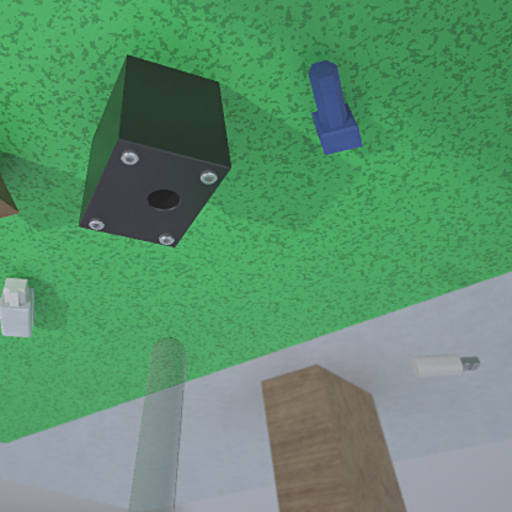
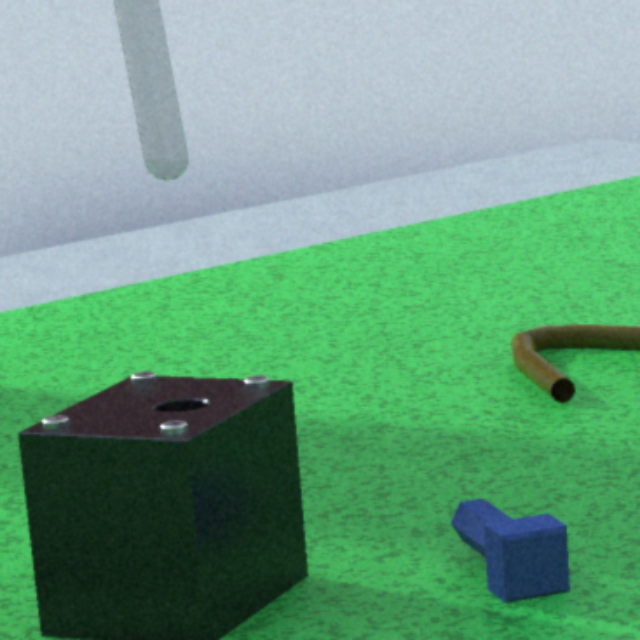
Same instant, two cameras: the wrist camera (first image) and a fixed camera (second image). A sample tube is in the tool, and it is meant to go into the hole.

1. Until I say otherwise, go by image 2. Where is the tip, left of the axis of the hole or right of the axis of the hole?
right
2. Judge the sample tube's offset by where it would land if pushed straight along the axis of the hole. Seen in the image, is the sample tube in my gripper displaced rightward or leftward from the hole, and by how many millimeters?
Rightward, 2.1 mm
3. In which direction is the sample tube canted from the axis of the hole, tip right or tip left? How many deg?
right, 5.5 degrees
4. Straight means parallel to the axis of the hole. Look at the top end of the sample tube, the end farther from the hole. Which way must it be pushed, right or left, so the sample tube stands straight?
Right
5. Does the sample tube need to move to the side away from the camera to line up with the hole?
No
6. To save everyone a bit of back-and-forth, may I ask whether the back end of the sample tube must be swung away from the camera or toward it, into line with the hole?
Toward
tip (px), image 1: [170, 340]
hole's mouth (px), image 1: [163, 200]
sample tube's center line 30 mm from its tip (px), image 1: [154, 484]
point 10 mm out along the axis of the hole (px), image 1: [163, 226]
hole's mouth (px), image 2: [181, 404]
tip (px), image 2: [170, 179]
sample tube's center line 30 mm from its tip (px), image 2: [141, 27]
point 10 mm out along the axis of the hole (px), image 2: [176, 356]
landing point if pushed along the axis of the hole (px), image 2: [191, 400]
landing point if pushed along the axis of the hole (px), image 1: [168, 195]
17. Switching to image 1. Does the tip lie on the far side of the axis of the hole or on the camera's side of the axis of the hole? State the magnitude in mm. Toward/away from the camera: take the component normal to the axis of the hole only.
camera's side, 2.9 mm
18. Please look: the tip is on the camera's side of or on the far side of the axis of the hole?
camera's side
